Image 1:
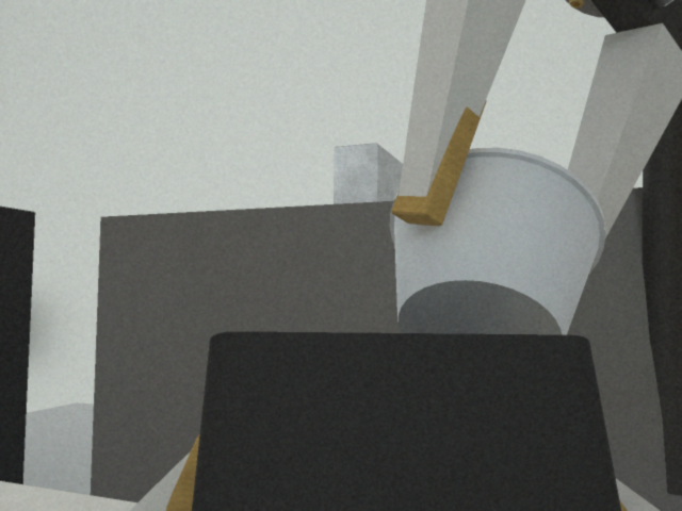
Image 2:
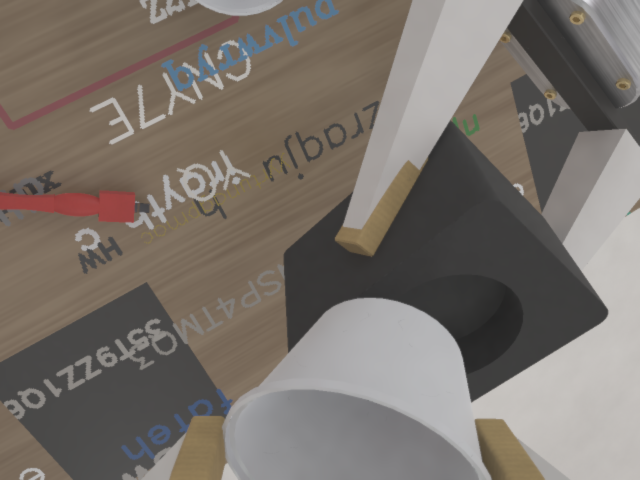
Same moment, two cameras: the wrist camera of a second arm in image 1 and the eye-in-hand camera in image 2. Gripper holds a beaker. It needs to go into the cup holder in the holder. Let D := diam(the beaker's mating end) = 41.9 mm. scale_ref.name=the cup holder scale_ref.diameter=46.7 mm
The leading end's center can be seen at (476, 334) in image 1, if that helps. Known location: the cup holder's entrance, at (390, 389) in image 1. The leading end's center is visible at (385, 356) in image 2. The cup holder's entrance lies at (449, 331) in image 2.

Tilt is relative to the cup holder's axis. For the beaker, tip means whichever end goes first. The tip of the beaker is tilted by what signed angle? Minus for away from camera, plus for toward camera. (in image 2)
-7.0°

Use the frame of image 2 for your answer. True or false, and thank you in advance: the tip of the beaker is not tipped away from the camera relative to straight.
False

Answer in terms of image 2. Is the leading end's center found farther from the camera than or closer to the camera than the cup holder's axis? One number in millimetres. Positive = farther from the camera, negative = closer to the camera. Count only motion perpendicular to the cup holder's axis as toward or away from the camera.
-16

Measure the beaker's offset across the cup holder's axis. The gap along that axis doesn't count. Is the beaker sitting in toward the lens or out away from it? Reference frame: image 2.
in

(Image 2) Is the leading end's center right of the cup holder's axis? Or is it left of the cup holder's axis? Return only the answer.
left

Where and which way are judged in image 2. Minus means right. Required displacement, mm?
-20 mm

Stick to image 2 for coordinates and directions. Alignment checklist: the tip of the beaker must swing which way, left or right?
left

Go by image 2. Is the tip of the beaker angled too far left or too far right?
Too far right
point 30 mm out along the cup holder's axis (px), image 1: (386, 272)
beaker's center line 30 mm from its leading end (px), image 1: (489, 253)
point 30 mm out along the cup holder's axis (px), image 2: (478, 411)
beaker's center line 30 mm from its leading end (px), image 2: (358, 448)
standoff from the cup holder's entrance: 17 mm
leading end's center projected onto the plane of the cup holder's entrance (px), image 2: (375, 312)
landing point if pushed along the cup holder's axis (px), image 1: (483, 400)

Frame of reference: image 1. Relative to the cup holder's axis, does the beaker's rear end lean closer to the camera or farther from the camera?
farther
